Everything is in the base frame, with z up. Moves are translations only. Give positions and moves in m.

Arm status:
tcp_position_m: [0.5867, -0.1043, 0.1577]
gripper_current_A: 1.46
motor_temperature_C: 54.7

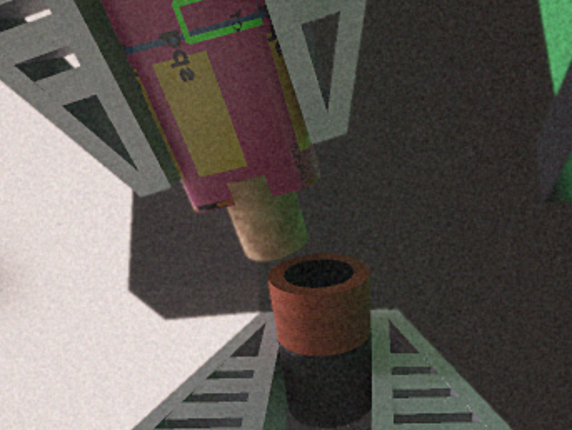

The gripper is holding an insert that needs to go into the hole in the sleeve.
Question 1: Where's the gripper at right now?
[0.5867, -0.1043, 0.1577]

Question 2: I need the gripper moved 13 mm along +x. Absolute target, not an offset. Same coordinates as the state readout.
[0.5997, -0.1043, 0.1577]
